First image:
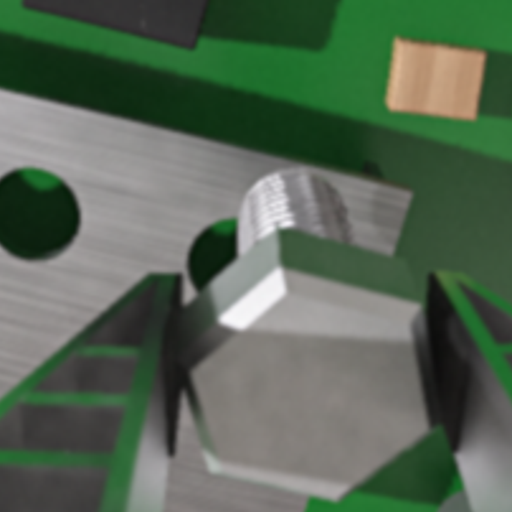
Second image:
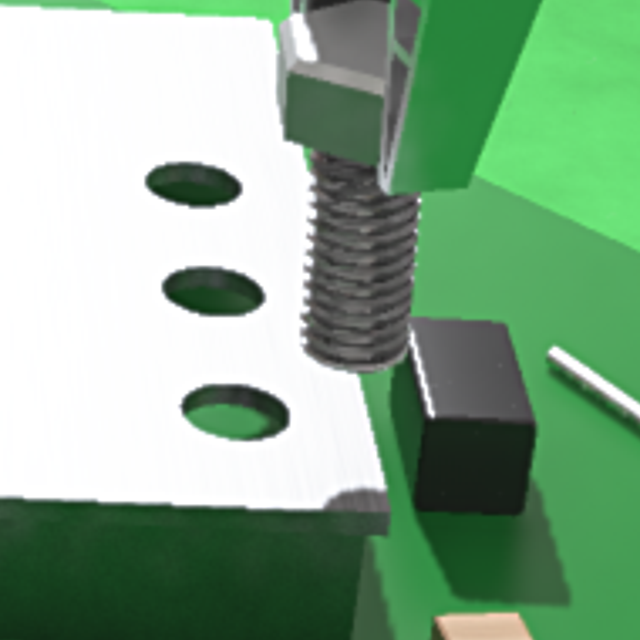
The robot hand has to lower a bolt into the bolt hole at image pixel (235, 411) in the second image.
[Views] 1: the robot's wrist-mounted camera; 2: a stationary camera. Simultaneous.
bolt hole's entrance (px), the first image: [236, 265]
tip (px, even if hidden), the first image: [293, 217]
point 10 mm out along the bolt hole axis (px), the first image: [235, 284]
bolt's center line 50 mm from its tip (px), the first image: [307, 356]
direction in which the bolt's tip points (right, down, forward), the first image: [0.01, -0.37, 0.93]
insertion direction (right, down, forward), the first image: [0.00, -0.33, 0.95]
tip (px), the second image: [353, 347]
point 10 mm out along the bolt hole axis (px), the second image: [241, 364]
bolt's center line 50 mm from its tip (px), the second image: [371, 97]
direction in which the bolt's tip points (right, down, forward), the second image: [0.01, 0.90, 0.43]
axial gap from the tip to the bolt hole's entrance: 18.3 mm
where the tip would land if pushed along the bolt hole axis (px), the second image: [342, 434]
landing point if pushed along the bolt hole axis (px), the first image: [288, 188]
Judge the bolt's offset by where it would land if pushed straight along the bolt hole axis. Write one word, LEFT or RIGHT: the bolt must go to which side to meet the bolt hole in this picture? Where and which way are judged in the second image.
LEFT
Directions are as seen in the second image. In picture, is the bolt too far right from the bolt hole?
Yes
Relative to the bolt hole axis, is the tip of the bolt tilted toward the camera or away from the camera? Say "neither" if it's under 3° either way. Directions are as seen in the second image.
neither
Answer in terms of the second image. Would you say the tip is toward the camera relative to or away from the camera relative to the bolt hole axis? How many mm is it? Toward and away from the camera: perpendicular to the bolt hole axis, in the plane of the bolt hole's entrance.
toward, 2.7 mm
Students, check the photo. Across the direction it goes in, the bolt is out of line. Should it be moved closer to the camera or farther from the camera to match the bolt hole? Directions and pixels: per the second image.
Farther
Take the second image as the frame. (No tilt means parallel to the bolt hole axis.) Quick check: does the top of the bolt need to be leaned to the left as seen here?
No.
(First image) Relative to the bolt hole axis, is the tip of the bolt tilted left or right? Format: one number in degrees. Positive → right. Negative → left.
+1
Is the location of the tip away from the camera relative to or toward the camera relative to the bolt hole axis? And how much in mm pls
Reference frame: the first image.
toward, 15.8 mm
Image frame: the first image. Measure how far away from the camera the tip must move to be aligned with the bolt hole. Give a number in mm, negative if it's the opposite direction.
+15.8
